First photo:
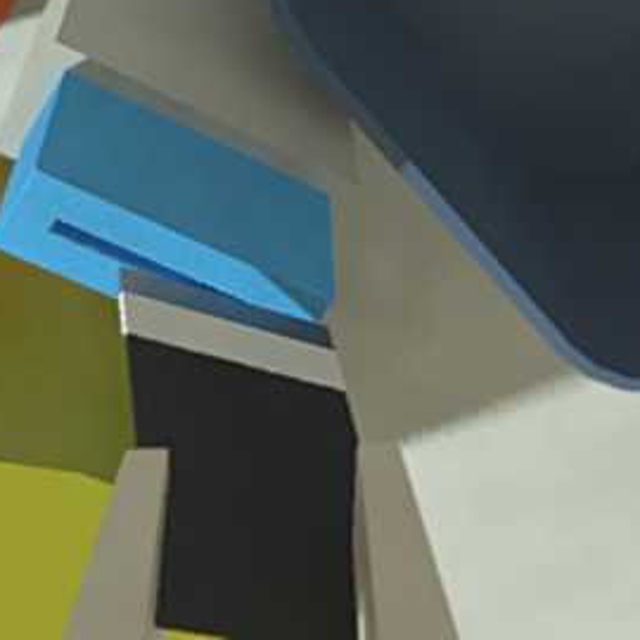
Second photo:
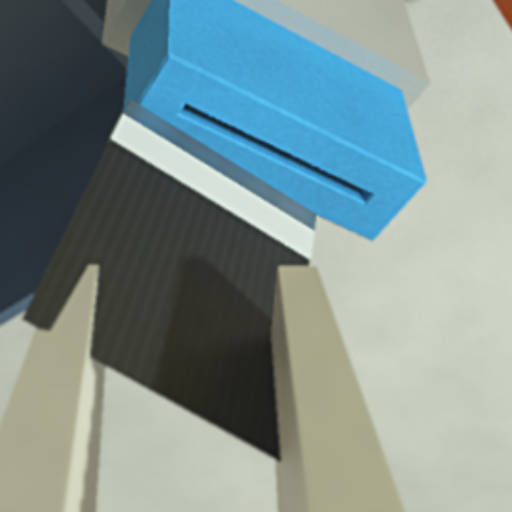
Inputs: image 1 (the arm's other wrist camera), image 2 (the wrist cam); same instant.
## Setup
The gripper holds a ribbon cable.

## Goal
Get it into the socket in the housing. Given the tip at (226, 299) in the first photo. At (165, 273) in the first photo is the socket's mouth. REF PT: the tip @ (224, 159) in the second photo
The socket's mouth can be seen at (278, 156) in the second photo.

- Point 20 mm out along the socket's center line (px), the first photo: (150, 395)
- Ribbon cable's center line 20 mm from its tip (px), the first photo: (254, 438)
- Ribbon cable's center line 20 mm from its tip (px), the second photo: (197, 250)
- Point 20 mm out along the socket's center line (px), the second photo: (289, 260)
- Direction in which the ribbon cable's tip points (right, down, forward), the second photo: [0.16, -0.60, 0.78]
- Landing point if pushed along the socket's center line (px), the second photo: (223, 146)
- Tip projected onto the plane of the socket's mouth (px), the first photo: (227, 283)
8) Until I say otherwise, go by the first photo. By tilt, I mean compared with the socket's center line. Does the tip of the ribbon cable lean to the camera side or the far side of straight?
It leans to the camera side, by 5°.
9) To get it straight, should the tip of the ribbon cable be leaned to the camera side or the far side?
Lean it 5° to the far side.
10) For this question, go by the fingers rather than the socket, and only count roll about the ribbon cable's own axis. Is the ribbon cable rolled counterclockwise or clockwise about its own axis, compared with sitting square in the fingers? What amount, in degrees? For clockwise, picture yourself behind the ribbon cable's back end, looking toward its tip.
30° clockwise
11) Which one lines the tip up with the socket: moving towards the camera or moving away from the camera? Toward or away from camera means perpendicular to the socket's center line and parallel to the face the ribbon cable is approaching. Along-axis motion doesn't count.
Towards
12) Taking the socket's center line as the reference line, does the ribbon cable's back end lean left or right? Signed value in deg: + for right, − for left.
+10
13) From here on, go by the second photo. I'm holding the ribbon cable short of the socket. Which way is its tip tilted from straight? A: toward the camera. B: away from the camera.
B
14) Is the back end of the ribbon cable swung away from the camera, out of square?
No
